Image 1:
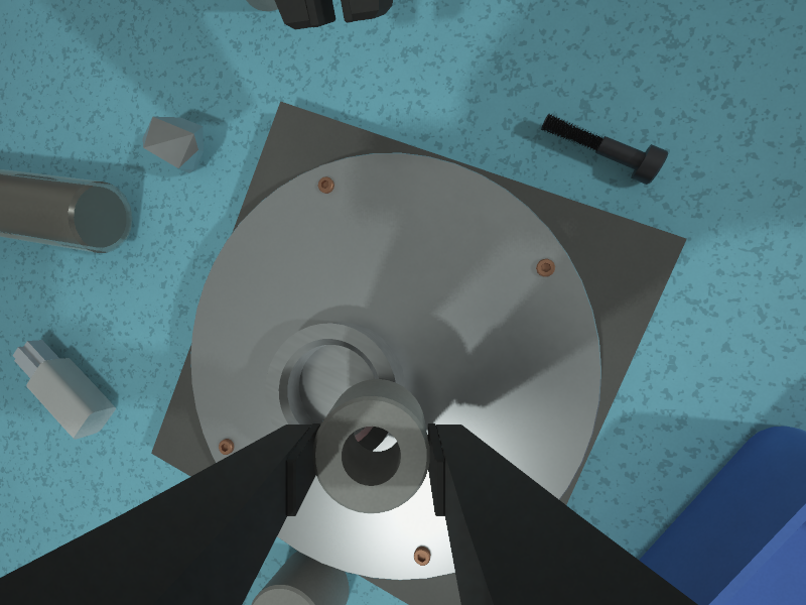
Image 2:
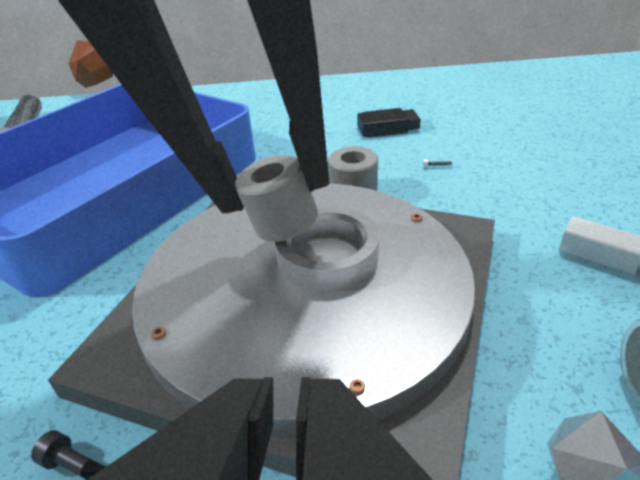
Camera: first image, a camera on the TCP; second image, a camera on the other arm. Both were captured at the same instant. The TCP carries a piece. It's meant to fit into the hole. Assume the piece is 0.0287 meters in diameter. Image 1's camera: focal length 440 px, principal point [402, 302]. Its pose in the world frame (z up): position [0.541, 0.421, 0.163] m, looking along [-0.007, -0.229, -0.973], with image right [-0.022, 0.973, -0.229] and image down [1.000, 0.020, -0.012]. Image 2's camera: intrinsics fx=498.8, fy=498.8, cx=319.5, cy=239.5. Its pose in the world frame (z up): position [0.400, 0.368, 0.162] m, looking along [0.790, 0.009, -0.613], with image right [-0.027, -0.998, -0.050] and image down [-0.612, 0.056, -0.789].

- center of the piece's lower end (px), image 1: [377, 427]
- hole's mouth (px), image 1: [328, 393]
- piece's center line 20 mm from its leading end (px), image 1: [372, 449]
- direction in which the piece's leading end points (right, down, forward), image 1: [0.00, 0.00, 1.00]
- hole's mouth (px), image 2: [326, 235]
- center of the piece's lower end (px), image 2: [286, 220]
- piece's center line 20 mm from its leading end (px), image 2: [271, 182]
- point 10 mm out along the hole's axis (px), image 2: [325, 216]
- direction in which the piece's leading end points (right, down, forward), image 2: [0.28, 0.76, 0.59]
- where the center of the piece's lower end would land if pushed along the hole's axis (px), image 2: [287, 226]
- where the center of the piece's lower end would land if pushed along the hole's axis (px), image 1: [380, 424]

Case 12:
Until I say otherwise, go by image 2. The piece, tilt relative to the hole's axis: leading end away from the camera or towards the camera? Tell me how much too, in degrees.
towards, 1°

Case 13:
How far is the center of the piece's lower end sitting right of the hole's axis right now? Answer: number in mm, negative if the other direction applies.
-17

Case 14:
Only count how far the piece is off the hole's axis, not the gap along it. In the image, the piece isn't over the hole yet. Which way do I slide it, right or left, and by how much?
Right, 17 mm

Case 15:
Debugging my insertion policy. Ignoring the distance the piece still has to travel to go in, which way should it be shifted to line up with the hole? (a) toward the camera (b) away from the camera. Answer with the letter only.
a

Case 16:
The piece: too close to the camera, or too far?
Too far

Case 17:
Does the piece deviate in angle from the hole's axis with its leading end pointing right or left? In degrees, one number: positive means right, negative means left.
+13

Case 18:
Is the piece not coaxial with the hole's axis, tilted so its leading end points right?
yes
